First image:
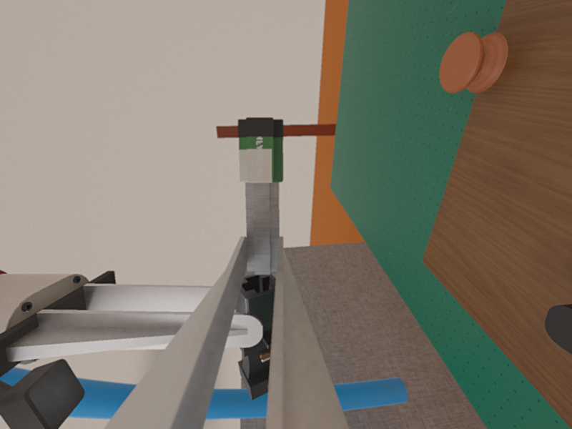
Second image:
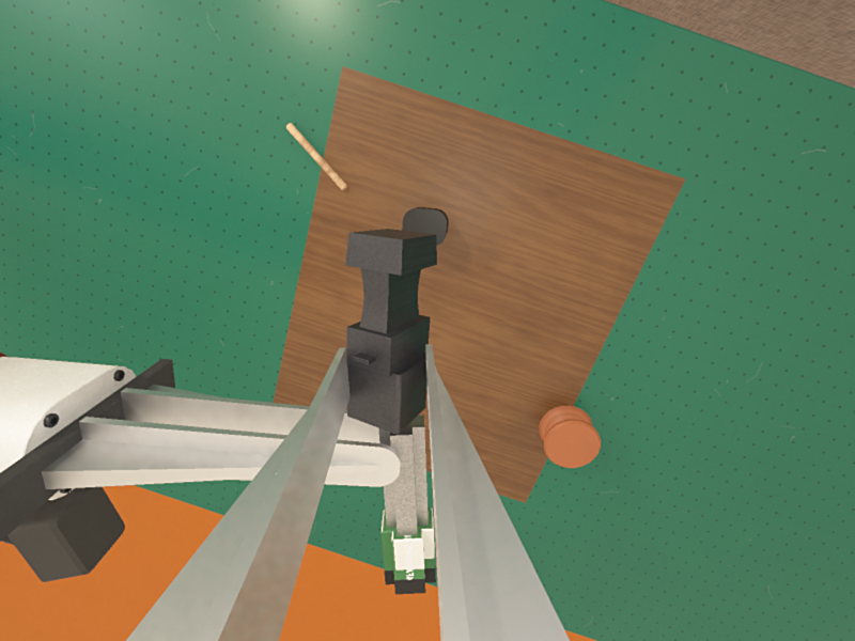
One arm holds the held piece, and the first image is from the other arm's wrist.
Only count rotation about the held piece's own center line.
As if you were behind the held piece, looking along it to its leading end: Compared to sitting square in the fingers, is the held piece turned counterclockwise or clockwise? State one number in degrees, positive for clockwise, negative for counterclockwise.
28.9
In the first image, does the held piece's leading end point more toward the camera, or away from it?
toward
